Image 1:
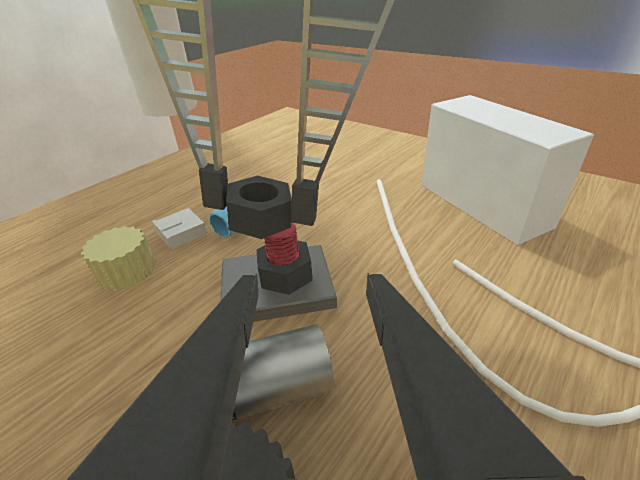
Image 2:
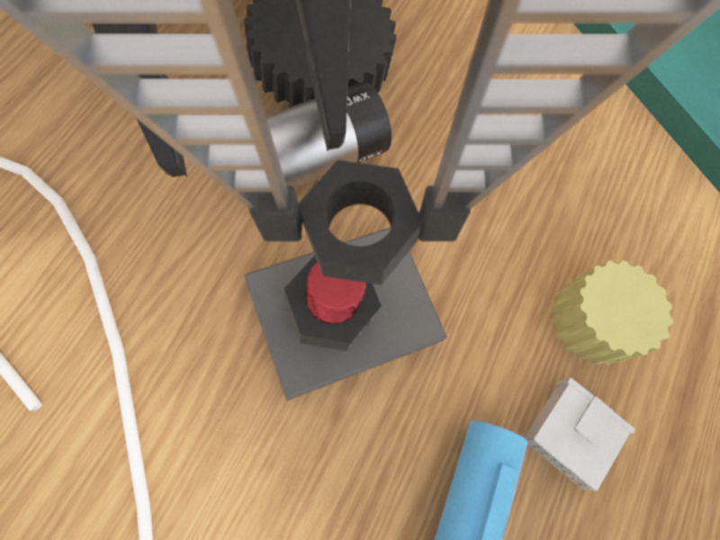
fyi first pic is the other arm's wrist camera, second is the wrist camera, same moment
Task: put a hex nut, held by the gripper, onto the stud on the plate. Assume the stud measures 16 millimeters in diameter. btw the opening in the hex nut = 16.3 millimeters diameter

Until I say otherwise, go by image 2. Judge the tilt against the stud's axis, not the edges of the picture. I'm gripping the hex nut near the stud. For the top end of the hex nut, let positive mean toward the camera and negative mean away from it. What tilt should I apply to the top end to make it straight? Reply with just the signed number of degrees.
-4
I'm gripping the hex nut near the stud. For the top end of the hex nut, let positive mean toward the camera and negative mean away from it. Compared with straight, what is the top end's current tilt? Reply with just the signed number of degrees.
4
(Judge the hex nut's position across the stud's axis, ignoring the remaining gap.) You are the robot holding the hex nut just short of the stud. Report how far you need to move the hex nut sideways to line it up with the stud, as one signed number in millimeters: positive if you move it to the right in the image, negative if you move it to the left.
-2.2 mm
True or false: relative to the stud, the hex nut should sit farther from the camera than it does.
False
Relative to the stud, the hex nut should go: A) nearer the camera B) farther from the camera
A
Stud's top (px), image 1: (279, 228)
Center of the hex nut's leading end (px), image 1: (259, 219)
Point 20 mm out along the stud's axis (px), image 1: (274, 190)
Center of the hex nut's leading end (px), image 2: (360, 233)
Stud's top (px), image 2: (337, 281)
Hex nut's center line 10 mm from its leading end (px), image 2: (360, 218)
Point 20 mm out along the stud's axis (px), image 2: (344, 255)
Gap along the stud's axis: 10.9 mm
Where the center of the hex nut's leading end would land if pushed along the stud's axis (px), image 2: (355, 248)
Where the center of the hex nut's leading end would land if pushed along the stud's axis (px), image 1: (263, 239)
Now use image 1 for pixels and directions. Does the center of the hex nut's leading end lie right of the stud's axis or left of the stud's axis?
Left
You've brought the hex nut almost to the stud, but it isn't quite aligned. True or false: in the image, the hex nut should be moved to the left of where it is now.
False
